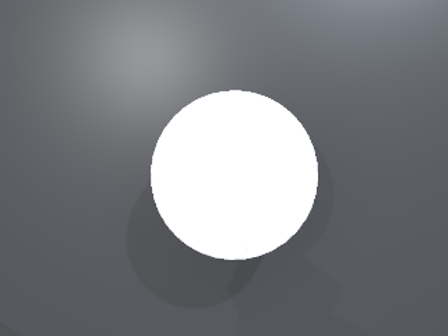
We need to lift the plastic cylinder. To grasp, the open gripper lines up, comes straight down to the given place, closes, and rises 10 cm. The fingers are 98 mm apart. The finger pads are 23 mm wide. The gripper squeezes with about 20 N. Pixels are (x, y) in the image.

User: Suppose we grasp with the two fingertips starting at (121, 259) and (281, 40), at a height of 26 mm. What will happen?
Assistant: It's held firmly, and lifts cleanly.
